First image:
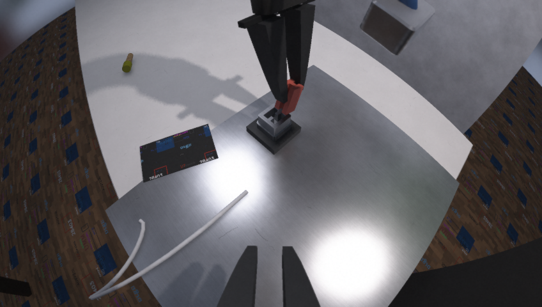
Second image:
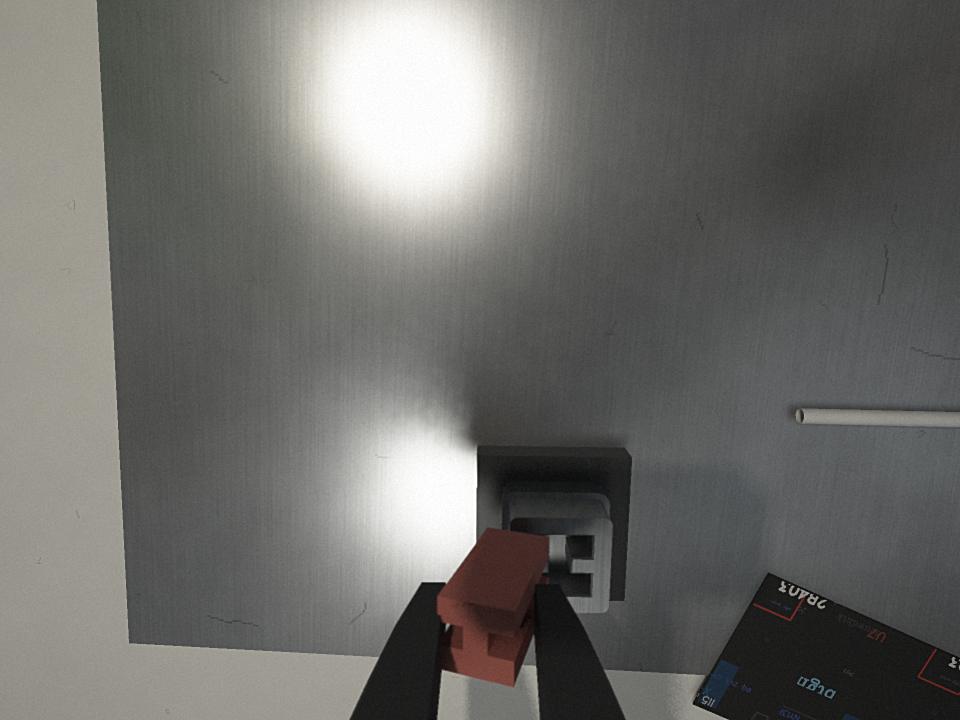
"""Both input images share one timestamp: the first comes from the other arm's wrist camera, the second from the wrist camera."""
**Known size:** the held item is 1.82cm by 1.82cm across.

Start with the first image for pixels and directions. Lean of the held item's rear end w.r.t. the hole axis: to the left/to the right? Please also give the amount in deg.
Right, 10.9°

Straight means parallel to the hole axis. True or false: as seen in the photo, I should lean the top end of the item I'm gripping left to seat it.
True

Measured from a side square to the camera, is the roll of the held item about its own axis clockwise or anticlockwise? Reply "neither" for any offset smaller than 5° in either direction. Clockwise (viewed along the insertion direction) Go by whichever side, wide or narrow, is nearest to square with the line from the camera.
Clockwise

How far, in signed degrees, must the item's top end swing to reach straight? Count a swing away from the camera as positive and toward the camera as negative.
-13.4°

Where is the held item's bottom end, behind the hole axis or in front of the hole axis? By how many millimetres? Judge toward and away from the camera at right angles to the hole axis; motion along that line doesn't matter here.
Behind, 7.4 mm

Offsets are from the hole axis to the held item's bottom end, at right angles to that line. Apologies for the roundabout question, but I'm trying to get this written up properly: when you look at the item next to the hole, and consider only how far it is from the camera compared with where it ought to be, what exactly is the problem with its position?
It's too far from the camera
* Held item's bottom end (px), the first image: (284, 108)
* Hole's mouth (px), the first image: (274, 115)
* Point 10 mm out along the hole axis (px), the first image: (275, 110)
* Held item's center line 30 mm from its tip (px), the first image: (291, 88)
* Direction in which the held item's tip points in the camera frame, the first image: [-0.23, 0.66, 0.72]
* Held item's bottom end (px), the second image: (517, 562)
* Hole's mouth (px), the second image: (560, 565)
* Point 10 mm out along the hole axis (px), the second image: (564, 584)
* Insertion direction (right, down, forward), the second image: [0.01, -0.15, 0.99]
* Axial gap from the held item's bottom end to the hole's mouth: 5.6 mm
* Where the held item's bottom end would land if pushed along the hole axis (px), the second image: (516, 552)
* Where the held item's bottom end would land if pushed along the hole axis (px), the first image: (284, 111)

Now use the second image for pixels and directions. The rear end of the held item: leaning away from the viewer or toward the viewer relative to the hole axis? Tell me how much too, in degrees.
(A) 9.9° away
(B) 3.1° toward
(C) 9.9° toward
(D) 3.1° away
B

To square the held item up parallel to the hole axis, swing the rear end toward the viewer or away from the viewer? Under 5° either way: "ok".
ok
